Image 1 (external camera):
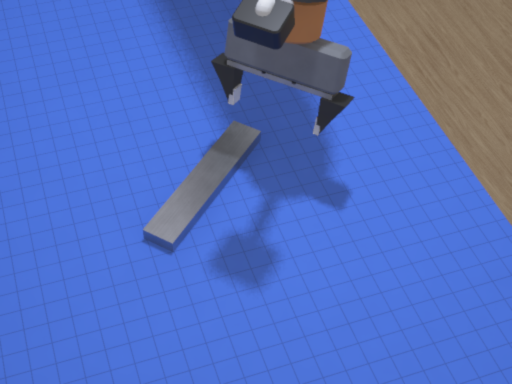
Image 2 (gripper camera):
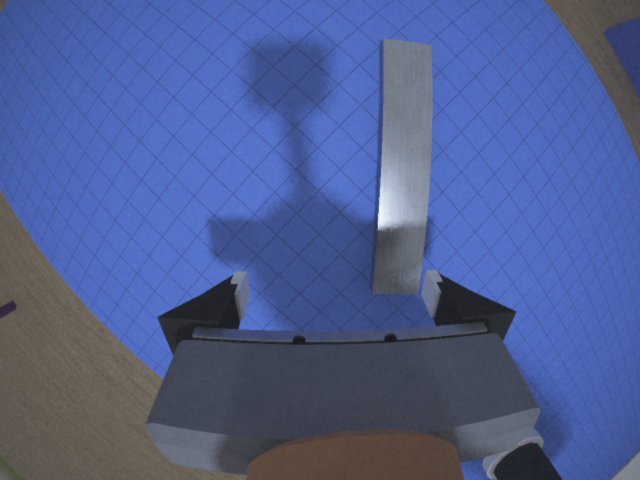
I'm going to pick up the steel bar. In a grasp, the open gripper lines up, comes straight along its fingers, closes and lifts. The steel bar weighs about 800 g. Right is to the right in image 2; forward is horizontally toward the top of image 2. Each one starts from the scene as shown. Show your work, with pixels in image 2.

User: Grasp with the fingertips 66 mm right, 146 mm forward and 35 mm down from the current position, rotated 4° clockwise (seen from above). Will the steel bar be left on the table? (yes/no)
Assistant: Open fingertips: (364, 29) and (496, 57)
Their height above the table: 43 mm
Way in: clear.
Between the pads: nothing. They close 27 mm short of it.
Answer: yes

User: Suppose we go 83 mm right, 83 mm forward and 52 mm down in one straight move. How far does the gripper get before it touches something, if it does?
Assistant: Path of the gripper's tip: (337, 284) to (453, 139)
Height above the table: 78 mm to 26 mm
Nothing is in the way.
Answer: All the way
